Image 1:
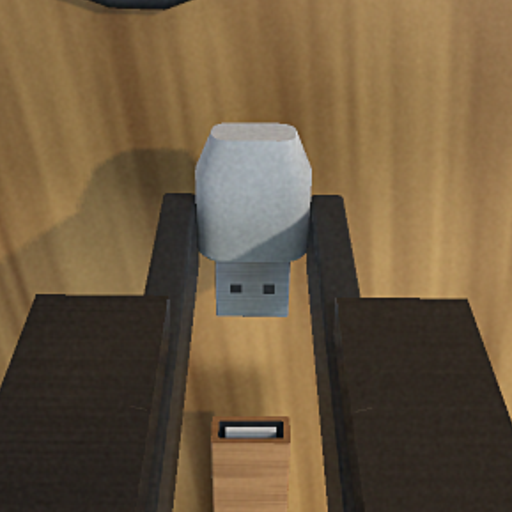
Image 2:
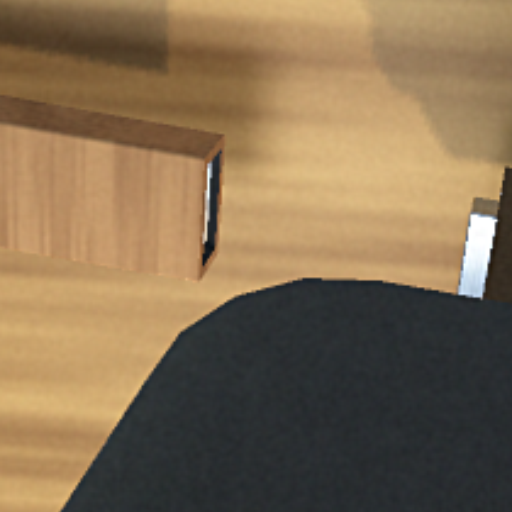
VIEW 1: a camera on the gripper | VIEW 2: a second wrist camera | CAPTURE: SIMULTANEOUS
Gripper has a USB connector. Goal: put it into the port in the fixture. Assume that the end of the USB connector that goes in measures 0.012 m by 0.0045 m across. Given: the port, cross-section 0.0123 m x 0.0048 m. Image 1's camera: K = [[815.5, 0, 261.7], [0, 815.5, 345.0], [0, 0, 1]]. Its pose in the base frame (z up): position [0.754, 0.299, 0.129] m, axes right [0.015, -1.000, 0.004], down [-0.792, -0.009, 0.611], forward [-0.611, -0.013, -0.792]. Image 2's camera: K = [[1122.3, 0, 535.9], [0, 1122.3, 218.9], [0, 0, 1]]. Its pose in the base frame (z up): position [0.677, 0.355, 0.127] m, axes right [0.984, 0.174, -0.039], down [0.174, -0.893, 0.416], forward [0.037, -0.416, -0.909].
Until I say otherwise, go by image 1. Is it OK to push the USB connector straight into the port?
Yes. It's lined up and straight, so guide it straight in.
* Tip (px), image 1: (252, 309)
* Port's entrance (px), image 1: (251, 429)
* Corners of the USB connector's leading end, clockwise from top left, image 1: (217, 301), (287, 302), (288, 318), (215, 317)
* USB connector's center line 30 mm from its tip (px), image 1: (253, 141)
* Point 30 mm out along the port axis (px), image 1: (252, 298)
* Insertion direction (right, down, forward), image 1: [-0.01, 0.79, 0.61]
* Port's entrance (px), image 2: (211, 208)
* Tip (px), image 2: (463, 253)
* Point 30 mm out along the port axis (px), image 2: (484, 256)
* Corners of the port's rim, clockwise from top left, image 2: (221, 148), (215, 248), (202, 268), (208, 164)
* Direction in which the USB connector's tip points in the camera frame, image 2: [-0.98, -0.17, -0.04]
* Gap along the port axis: 27.7 mm
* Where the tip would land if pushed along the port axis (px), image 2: (211, 208)
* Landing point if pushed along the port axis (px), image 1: (251, 429)
